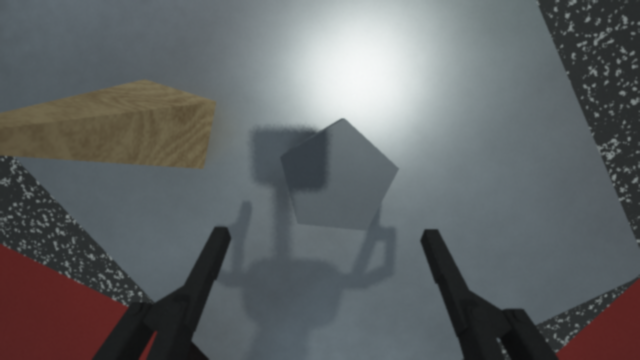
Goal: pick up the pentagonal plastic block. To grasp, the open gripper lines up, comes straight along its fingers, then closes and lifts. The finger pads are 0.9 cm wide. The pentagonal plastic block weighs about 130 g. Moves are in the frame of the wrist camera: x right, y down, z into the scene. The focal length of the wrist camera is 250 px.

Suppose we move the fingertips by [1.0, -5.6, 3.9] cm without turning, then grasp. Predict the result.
It slips out as the fingers close.

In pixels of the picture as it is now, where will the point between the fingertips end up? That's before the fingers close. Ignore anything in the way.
[339, 136]

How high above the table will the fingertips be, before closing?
2.9 cm

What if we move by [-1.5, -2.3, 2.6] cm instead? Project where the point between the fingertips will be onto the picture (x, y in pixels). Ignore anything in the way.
[300, 187]

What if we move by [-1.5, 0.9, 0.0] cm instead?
[295, 251]
